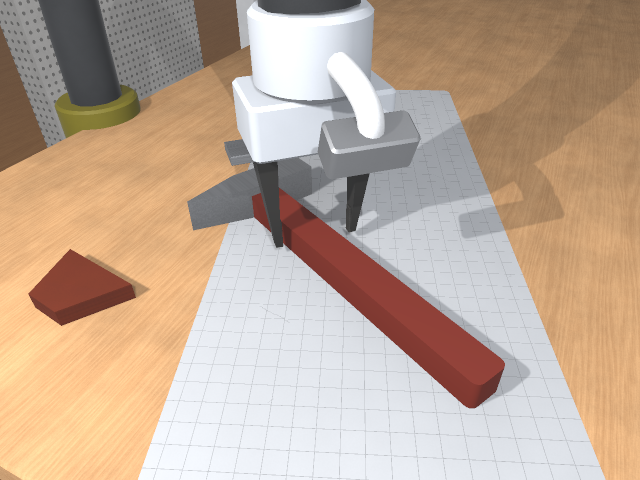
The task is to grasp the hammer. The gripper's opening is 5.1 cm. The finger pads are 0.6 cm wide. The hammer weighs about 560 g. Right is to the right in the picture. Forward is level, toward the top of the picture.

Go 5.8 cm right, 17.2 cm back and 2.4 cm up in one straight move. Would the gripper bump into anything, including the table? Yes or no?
Yes
